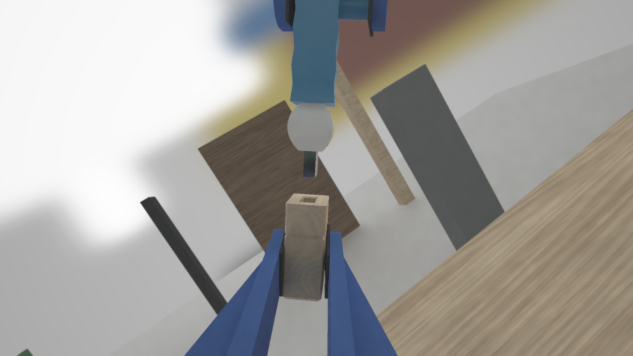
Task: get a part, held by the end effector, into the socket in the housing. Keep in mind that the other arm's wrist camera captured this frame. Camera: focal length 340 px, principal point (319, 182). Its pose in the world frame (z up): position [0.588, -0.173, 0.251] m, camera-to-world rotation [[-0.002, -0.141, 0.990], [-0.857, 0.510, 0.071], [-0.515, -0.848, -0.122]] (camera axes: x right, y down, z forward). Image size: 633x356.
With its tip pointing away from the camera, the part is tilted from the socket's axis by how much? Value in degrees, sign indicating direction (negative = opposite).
0
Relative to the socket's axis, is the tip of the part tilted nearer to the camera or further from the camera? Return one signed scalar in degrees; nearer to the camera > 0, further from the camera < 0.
0
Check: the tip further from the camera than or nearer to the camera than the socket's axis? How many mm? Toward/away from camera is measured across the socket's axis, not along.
0.1 mm nearer
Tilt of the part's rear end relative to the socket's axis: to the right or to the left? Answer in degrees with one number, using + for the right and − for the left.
0
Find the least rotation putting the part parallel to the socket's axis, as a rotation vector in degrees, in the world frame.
[0, 0, 0]
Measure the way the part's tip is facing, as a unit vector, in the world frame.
[0.00, 0.56, -0.83]
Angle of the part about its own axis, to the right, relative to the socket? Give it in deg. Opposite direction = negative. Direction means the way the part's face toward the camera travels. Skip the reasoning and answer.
0
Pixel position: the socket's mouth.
(308, 199)
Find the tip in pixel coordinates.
(310, 176)
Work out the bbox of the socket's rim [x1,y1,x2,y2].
[300, 196, 316, 202]
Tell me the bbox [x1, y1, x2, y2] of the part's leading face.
[303, 174, 316, 178]
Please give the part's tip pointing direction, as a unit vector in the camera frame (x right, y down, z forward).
[-0.05, 0.99, 0.14]
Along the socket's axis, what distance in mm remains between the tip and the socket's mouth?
7.0 mm
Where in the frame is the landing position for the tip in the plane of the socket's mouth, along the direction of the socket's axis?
(309, 199)
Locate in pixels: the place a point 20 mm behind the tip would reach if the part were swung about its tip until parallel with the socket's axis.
(313, 108)
